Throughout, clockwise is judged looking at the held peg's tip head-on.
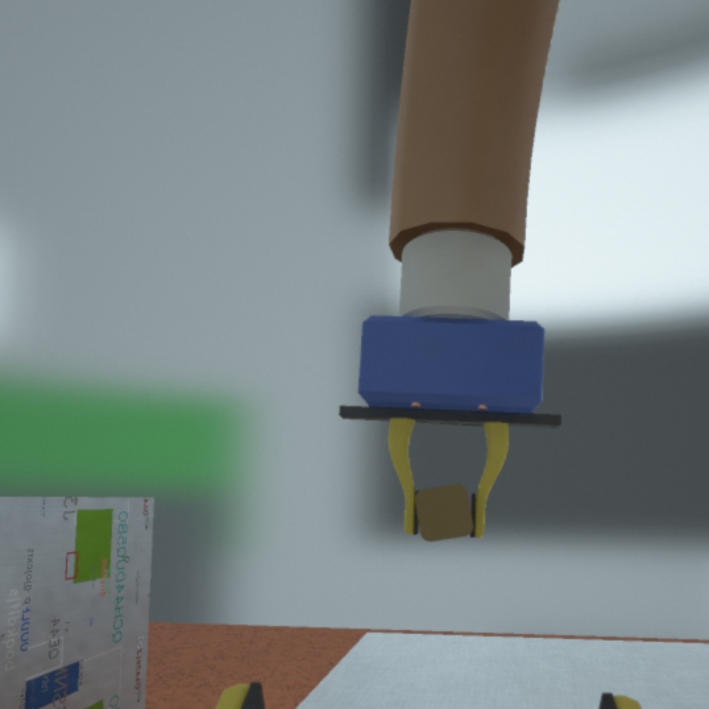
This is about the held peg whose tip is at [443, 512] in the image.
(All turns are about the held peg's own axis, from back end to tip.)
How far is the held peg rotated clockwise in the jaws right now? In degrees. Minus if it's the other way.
-12

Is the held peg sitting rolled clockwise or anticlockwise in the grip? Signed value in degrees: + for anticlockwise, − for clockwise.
+12
